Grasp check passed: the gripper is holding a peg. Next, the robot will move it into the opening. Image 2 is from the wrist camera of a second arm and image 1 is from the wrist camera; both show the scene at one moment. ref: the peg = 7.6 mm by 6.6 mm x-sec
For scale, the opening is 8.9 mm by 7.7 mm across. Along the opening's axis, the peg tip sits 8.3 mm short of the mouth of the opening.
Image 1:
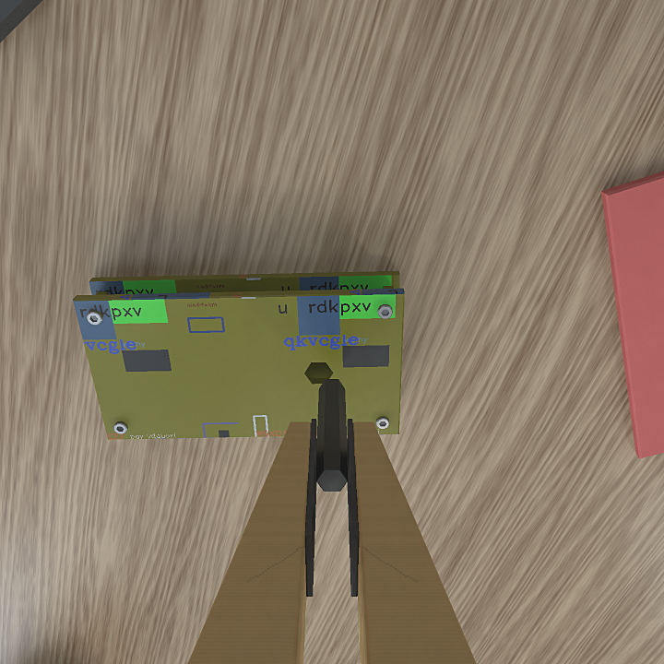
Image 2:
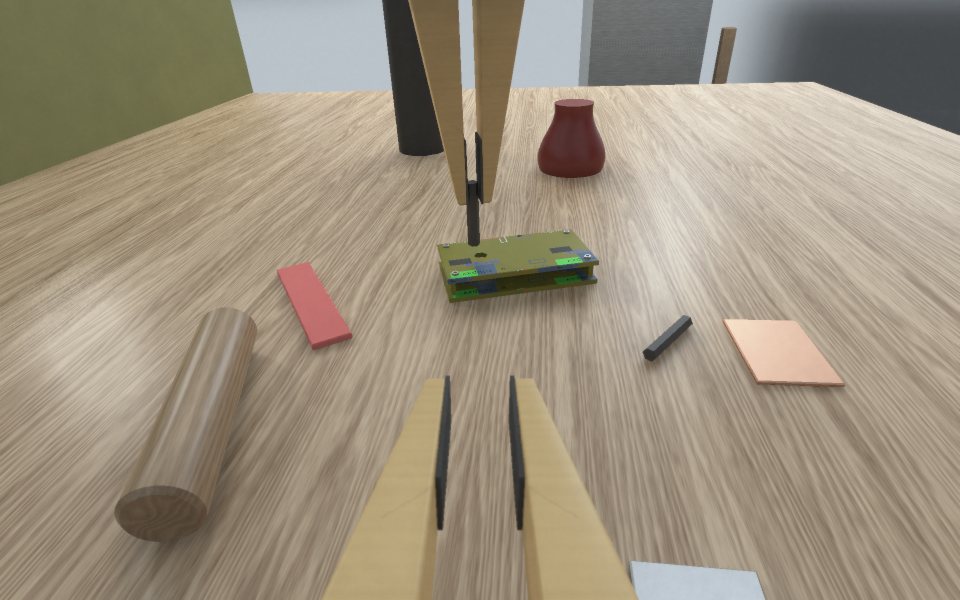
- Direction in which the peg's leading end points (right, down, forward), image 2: [0.03, 0.83, 0.55]
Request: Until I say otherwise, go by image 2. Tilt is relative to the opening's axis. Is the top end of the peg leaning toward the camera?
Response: Yes
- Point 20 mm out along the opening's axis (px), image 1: (317, 412)
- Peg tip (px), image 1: (332, 388)
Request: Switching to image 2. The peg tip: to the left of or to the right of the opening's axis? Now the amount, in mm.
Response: 3.9 mm left
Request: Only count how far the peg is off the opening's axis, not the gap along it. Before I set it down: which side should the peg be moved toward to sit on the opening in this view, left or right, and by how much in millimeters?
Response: Right, 3.9 millimeters
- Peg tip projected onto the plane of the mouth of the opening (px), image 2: (474, 256)
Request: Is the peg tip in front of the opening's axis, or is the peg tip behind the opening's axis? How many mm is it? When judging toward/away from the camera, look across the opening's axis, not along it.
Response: 0.6 mm in front
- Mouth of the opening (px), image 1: (318, 373)
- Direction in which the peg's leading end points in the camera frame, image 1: [0.00, -0.44, 0.90]
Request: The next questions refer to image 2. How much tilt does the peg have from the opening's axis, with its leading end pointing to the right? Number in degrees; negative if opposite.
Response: 0
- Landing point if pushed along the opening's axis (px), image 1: (331, 373)
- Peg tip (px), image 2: (474, 244)
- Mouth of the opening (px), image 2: (480, 255)
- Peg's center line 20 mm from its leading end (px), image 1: (332, 428)
